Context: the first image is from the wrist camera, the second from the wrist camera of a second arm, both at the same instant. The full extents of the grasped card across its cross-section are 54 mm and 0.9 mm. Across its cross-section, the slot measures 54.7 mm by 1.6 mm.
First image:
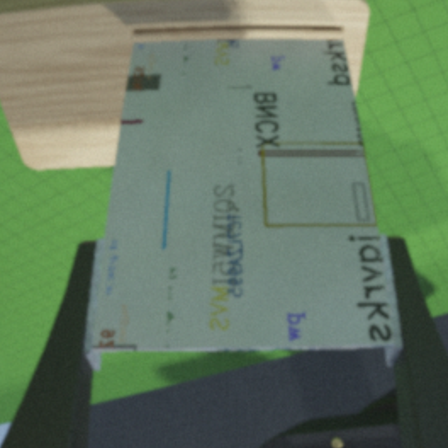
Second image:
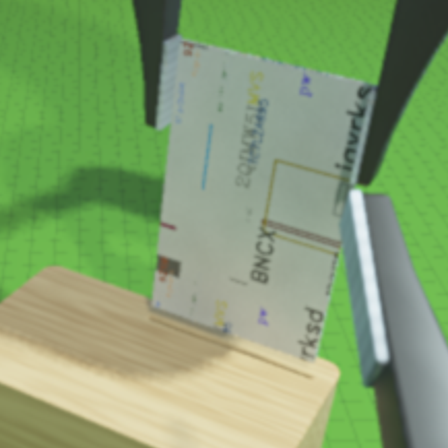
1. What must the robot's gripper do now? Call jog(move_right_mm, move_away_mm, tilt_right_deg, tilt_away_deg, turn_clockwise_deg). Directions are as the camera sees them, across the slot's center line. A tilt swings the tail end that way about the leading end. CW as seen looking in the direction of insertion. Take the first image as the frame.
jog(-0.3, 0.0, 0, 0, 0)
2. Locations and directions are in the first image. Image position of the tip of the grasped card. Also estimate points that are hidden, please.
[238, 39]
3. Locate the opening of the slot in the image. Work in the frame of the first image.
[237, 29]
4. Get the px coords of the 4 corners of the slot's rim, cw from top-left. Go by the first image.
[135, 30], [339, 27], [338, 32], [136, 35]
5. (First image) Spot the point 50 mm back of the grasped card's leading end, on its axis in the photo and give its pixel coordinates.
[240, 188]
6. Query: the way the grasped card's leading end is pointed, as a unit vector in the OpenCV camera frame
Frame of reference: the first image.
[-0.01, -0.87, 0.49]
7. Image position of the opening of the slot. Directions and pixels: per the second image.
[227, 345]
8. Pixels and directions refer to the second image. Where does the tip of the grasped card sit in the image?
[230, 333]
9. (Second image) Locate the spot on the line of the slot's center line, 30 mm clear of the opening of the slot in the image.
[241, 262]
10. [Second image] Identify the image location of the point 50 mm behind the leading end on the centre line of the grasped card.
[254, 187]
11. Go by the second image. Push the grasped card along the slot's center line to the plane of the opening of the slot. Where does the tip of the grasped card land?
[228, 345]
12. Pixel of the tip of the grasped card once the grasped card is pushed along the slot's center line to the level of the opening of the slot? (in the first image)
[238, 29]
